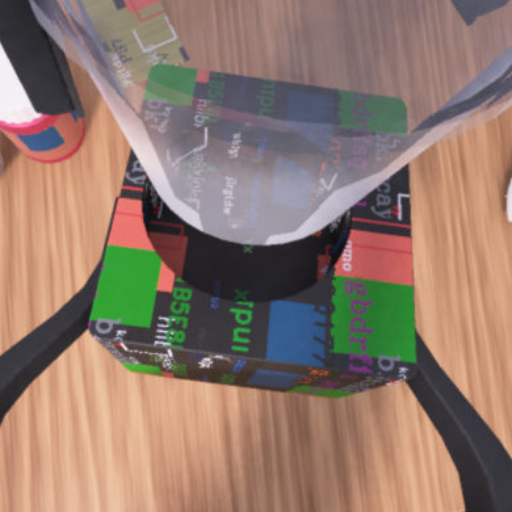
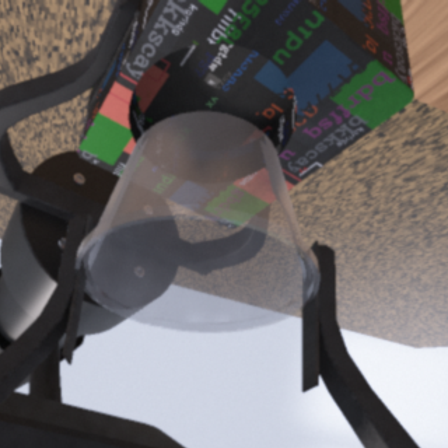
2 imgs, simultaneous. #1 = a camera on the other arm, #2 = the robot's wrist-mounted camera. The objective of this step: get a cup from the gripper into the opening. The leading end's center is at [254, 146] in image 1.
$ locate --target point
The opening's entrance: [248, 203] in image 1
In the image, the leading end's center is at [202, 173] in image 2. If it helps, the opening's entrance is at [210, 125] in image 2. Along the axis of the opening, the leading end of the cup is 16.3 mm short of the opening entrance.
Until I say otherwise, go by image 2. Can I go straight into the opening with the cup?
Yes. It's lined up and straight, so guide it straight in.
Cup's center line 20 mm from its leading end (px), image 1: [277, 28]
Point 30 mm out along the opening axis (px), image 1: [275, 76]
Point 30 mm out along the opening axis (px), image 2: [201, 222]
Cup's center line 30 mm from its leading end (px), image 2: [193, 282]
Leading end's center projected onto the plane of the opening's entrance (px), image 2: [207, 123]
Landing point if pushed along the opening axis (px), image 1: [243, 202]
